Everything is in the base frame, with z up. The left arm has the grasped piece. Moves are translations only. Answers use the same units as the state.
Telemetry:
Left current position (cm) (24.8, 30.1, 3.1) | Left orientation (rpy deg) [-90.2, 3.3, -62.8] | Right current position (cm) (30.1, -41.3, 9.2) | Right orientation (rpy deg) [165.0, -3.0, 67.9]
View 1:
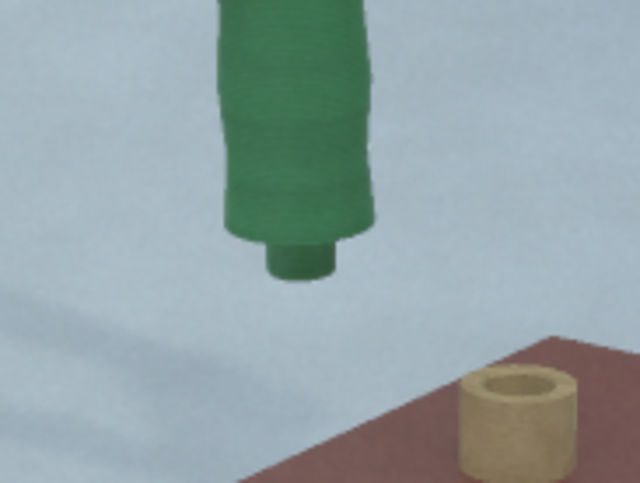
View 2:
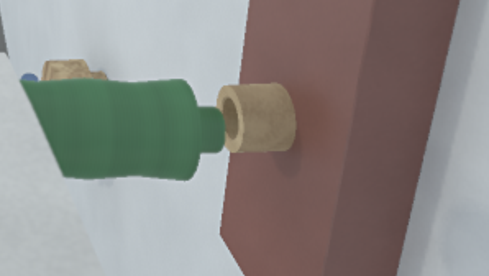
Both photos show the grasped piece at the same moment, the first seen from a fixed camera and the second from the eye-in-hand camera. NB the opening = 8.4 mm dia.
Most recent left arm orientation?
[-90.2, 3.3, -62.8]

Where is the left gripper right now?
(24.8, 30.1, 3.1)

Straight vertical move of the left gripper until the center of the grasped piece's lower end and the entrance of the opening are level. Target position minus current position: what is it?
(0.0, 0.0, -1.2)
